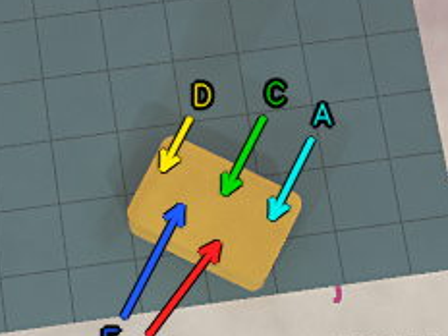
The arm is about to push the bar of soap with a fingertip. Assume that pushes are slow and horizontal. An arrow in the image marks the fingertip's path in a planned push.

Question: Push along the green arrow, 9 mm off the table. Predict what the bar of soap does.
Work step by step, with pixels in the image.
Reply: The push goes from (262, 118) to (225, 192).
In the image, it goes mostly down.
The center of mass is at (213, 214).
The push's line passes through the center of mass.
Pushing down, through the center of mass, slides it with almost no turn.
Answer: It slides along with almost no turn.
